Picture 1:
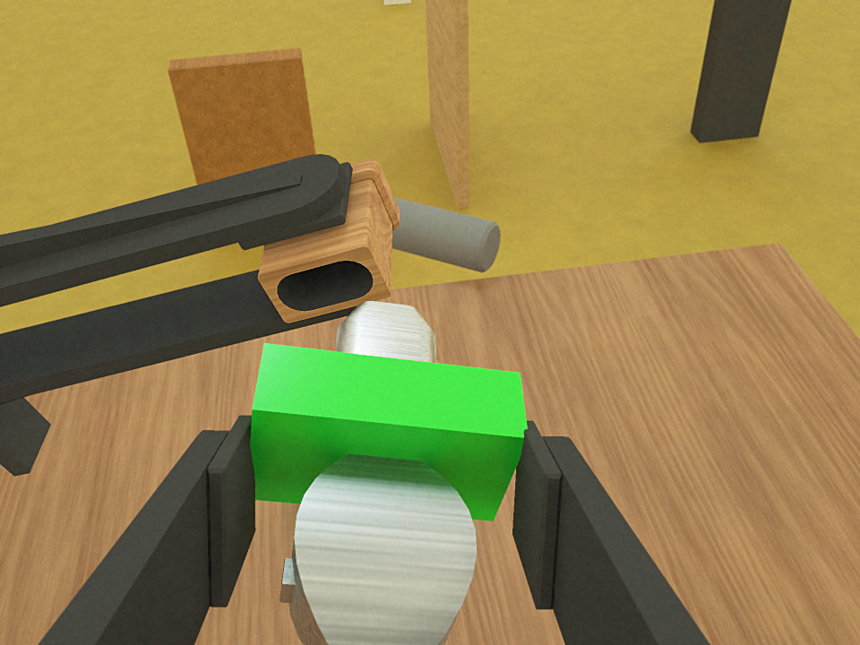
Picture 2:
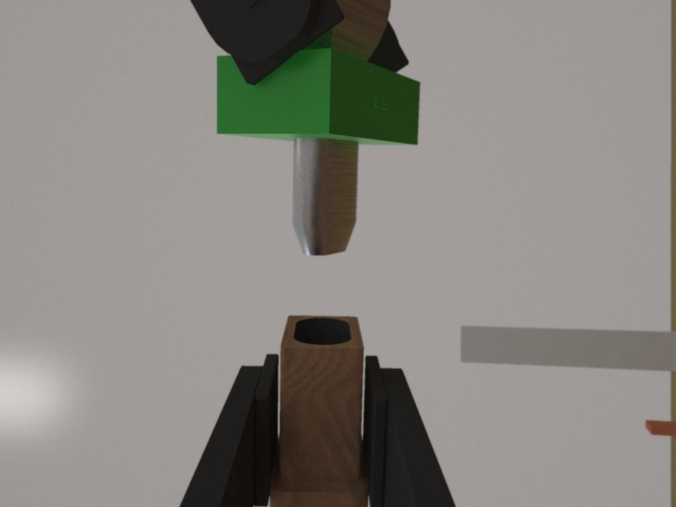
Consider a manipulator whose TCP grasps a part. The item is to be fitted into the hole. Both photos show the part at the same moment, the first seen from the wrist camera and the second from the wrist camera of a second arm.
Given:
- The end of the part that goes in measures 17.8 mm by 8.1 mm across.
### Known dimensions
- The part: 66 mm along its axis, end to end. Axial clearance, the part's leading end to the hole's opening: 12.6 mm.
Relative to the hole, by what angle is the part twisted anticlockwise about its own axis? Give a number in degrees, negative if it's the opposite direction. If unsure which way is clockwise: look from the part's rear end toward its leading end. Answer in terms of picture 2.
-28
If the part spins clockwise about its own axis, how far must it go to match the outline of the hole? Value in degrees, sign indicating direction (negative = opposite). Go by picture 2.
-28
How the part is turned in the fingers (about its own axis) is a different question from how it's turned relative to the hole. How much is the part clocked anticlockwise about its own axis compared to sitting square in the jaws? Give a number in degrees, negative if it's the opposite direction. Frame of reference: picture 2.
-7
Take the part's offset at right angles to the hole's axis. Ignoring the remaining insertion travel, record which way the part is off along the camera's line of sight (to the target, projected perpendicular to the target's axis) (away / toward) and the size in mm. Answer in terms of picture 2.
Away, 13.5 mm
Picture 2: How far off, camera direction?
13.5 mm too far from the camera.
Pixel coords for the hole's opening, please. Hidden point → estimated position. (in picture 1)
[324, 286]
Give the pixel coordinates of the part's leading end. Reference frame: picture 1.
[387, 313]
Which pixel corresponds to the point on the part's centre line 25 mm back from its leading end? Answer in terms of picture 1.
[384, 418]
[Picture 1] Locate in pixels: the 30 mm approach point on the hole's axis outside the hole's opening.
[311, 400]
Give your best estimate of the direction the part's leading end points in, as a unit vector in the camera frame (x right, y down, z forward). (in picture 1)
[-0.02, -0.69, 0.72]
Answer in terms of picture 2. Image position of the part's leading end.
[324, 252]
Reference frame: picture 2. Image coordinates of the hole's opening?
[322, 330]
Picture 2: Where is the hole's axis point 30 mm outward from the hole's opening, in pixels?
[326, 163]
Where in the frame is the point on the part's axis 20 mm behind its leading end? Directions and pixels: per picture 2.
[327, 150]
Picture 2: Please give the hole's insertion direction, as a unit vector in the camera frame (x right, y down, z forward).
[-0.02, 0.99, 0.13]
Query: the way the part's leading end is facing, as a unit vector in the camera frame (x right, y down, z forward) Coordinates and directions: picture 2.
[-0.03, 0.99, 0.14]
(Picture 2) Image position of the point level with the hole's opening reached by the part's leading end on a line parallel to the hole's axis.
[323, 313]
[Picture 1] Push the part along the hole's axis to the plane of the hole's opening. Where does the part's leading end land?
[388, 270]
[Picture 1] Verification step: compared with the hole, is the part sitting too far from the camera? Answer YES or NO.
NO
